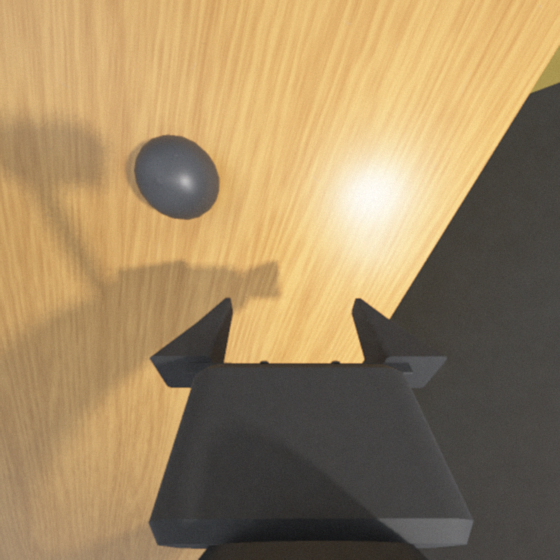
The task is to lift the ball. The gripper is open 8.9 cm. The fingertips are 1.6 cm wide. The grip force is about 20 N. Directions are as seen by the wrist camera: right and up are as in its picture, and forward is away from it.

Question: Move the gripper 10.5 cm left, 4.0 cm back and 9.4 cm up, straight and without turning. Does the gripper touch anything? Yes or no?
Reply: No
